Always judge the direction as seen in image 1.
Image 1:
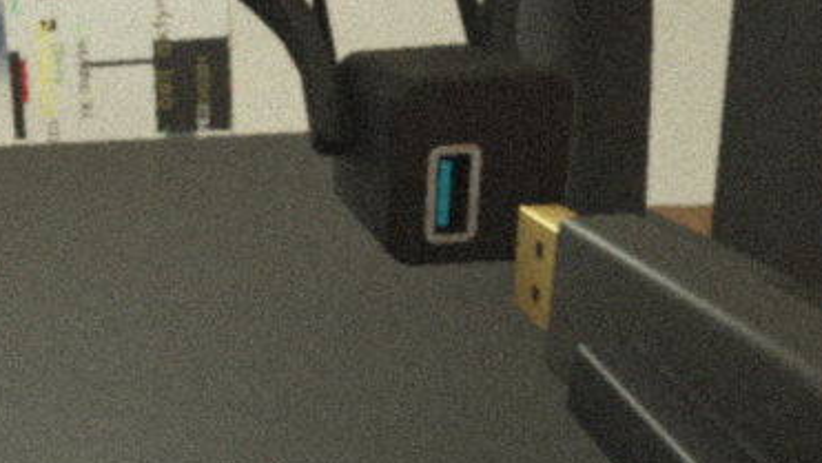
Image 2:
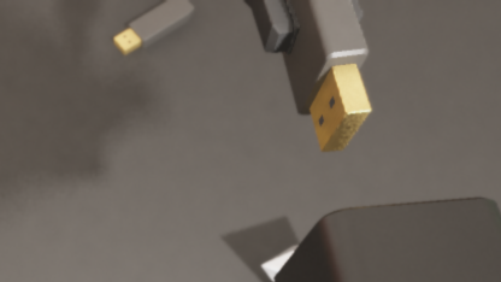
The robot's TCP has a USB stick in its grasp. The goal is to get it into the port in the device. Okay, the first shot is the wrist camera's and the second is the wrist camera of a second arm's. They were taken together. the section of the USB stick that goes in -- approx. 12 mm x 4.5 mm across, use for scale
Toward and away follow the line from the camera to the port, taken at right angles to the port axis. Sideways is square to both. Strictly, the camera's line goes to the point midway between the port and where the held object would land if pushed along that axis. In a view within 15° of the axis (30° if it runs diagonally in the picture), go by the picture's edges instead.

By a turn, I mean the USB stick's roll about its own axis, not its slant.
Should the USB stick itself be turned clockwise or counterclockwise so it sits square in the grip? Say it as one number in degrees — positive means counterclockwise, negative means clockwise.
0
